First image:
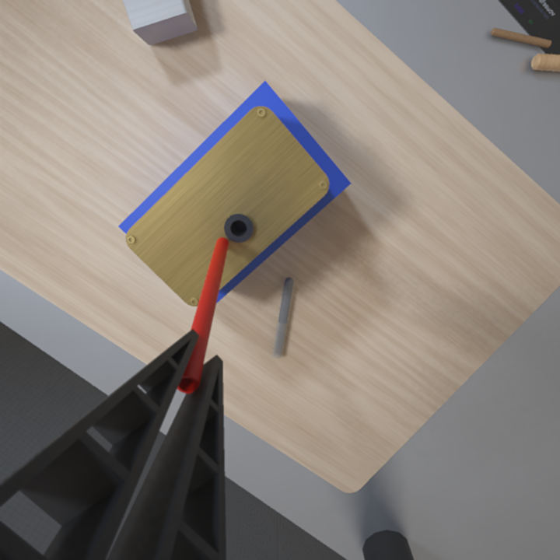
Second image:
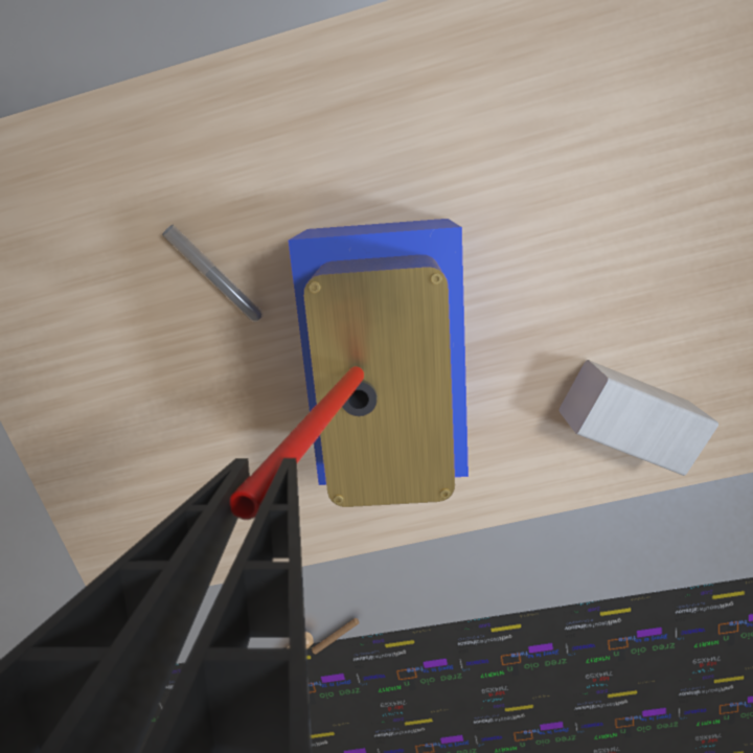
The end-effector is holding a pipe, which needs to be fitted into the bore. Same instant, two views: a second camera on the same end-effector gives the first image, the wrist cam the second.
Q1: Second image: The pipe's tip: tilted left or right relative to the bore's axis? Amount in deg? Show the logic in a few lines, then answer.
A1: Tip at (356, 374)
50 mm back along its center line: (329, 405)
If it were straight, that would be at (349, 415)
The difference has a component of 20.6 px left
At about 2.52 px/mm, that's 20.6 / 2.52 = 8.2 mm
Its rear end leans asin(8.2 / 50) = 9° that way, so its tip points right
Answer: Right, 9 deg
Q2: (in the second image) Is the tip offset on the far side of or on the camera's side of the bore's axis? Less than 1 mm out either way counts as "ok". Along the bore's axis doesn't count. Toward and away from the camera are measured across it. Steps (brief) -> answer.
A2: Tip at (356, 374), bore at (358, 399)
Gap along the axis ≈ 2.3 mm
Pushed straight in, it lands at (356, 373)
Its miss has a component of 25.5 px towards the camera
Scale that way ≈ 1.91 px/mm
Offset = 25.5 / 1.91 = 13.4 mm
Answer: Camera's side
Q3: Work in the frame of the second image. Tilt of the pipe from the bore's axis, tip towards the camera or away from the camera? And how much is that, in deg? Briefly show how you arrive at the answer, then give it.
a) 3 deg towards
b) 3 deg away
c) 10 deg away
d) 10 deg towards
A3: Tip at (356, 374)
50 mm back along its center line: (329, 405)
If it were straight, that would be at (349, 415)
The difference has a component of 6.7 px towards the camera
At about 2.32 px/mm, that's 6.7 / 2.32 = 2.9 mm
Its rear end leans asin(2.9 / 50) = 3° that way, so its tip points away from the camera
Answer: b
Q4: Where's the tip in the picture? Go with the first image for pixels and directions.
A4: (222, 243)
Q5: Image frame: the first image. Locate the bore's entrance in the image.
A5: (238, 228)
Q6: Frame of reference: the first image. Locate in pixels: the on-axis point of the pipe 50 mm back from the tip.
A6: (214, 277)
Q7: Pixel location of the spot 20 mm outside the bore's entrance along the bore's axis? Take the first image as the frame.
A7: (235, 233)
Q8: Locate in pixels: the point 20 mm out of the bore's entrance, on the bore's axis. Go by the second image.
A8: (356, 415)
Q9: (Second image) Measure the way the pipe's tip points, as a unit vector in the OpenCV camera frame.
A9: [0.17, -0.24, 0.96]
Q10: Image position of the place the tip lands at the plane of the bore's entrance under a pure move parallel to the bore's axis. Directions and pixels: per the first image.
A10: (223, 242)
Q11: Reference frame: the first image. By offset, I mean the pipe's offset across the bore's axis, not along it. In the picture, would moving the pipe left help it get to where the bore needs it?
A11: No
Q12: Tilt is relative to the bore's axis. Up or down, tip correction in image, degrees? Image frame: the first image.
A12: Down 10°
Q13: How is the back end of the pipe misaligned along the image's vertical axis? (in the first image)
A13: Tilted down
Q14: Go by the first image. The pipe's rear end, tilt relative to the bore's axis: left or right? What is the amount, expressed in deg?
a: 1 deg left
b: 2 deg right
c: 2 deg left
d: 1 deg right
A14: b
